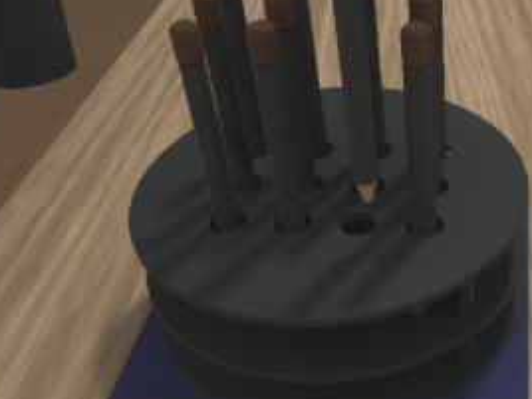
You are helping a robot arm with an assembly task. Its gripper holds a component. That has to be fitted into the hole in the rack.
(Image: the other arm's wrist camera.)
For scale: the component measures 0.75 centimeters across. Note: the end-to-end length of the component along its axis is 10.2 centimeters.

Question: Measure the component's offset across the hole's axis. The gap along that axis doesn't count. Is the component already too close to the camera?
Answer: Yes
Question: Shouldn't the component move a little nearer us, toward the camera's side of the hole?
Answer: No
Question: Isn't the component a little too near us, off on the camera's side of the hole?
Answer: Yes
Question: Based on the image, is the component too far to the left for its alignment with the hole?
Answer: No
